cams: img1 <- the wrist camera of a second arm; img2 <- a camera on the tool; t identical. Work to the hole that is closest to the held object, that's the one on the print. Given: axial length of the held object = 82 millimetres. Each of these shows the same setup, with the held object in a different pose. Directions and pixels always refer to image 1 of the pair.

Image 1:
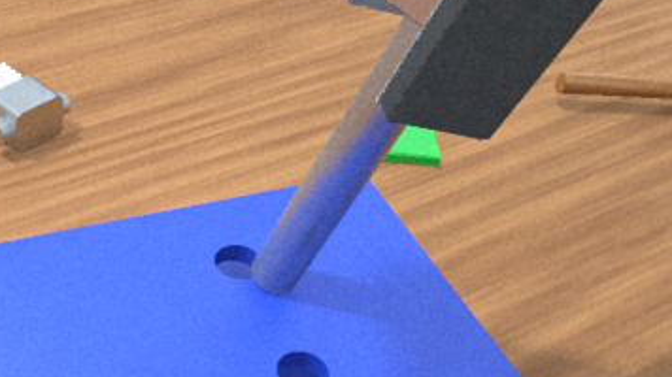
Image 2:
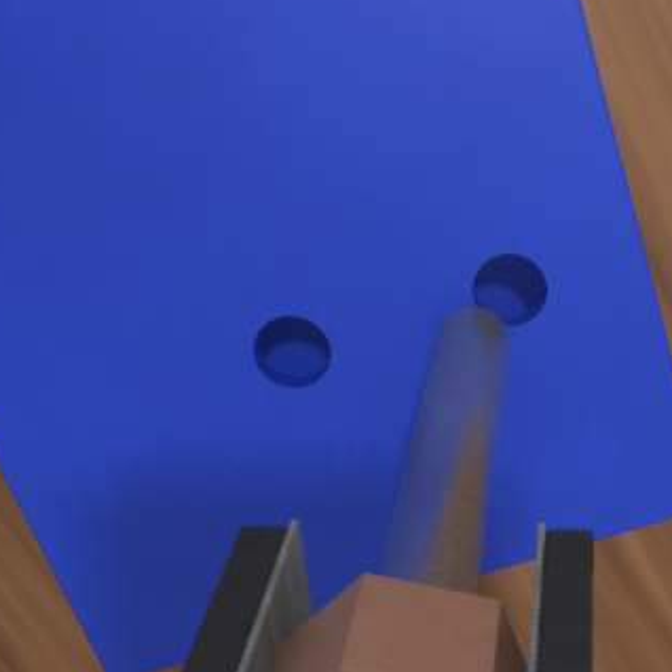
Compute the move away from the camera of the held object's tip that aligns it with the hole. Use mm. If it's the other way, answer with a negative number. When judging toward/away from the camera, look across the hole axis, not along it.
3

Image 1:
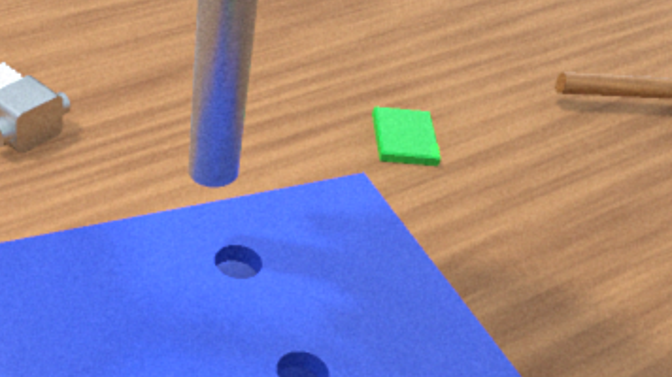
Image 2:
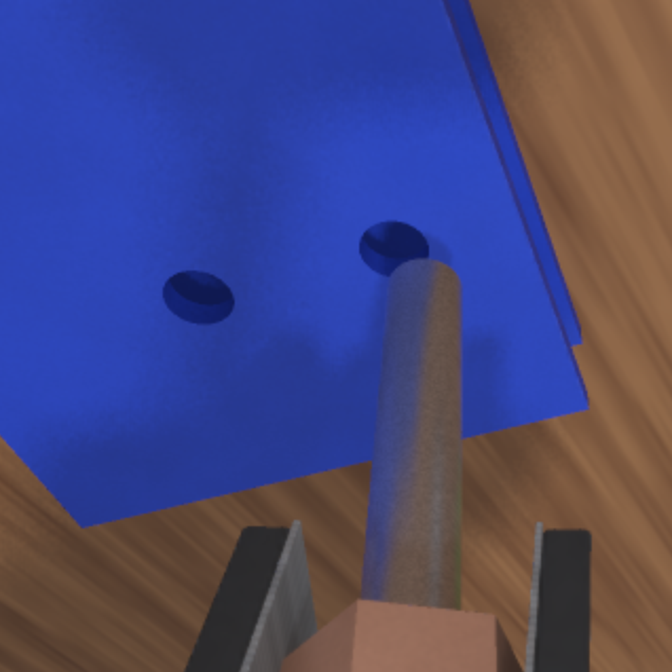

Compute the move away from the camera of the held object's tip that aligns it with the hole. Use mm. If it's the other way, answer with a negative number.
-4

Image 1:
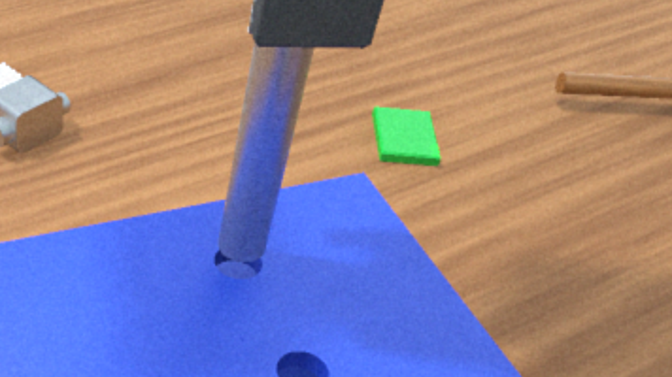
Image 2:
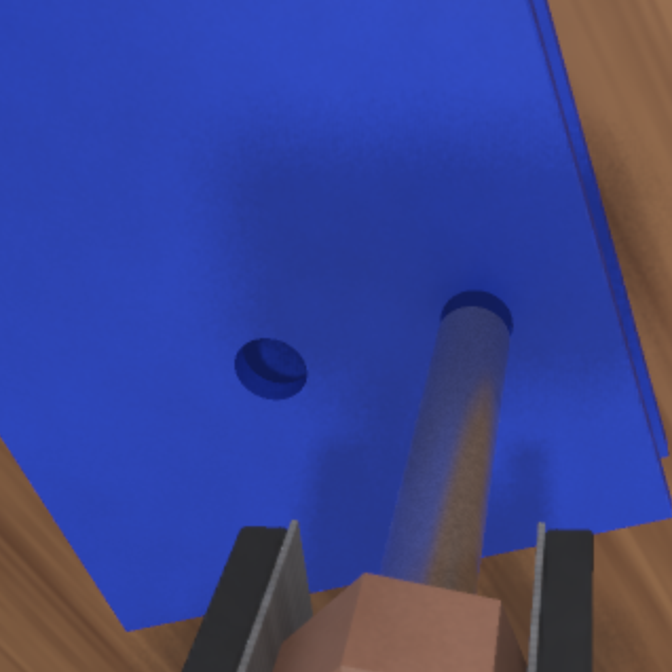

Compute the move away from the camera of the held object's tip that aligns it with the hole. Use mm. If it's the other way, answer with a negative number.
0

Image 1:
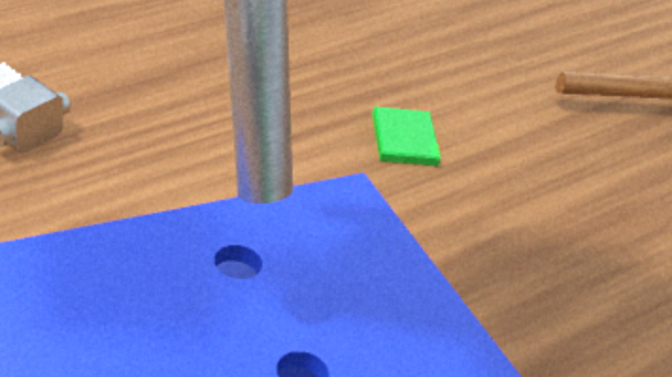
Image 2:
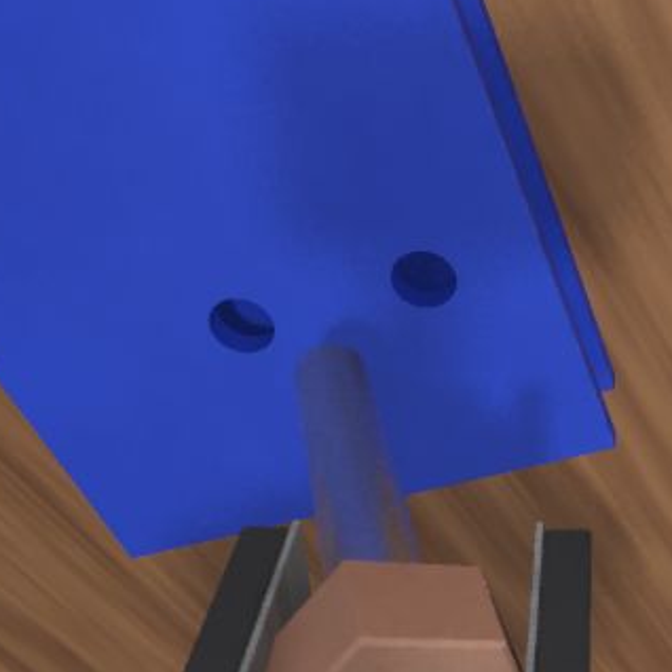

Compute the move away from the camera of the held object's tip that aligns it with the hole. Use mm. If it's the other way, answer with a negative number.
10

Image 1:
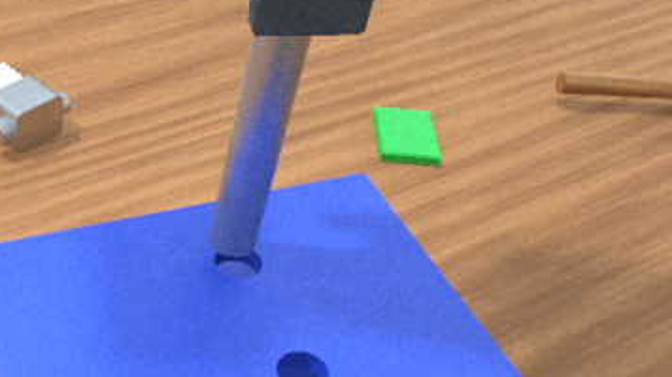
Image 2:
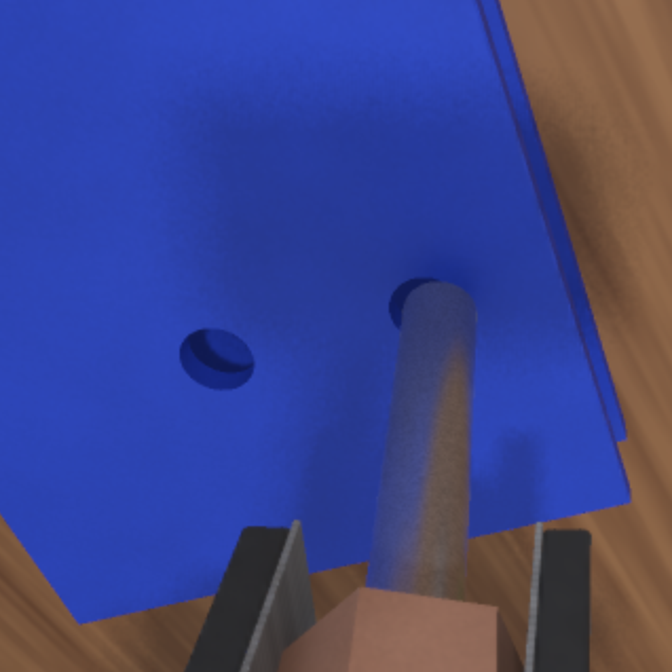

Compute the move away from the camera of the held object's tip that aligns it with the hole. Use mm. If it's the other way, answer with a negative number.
-2

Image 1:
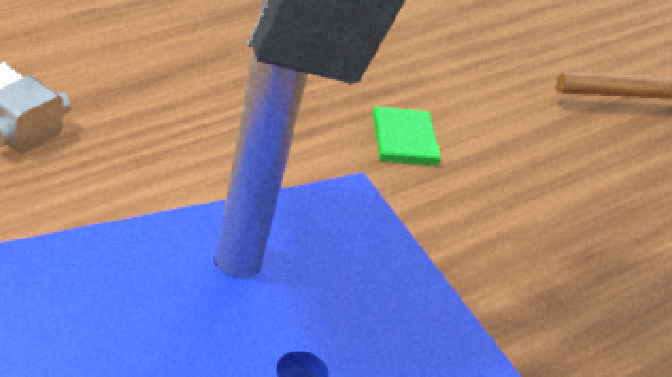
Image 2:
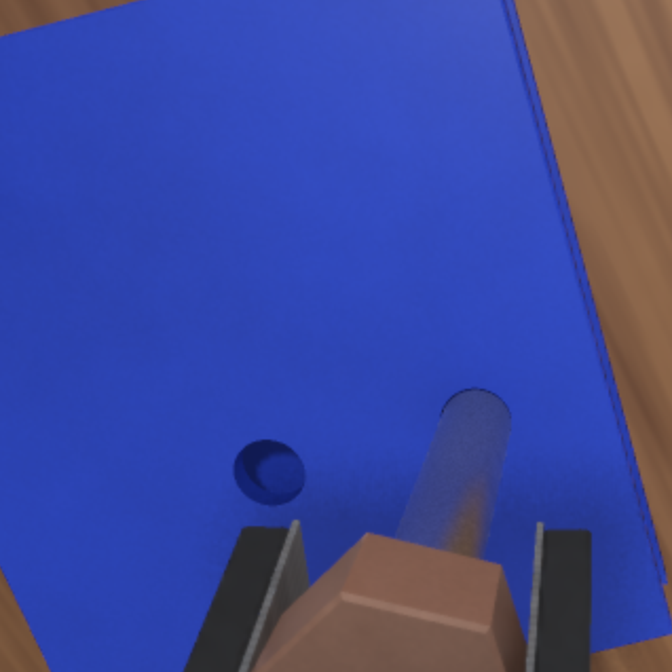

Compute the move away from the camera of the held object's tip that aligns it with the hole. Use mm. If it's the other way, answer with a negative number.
0
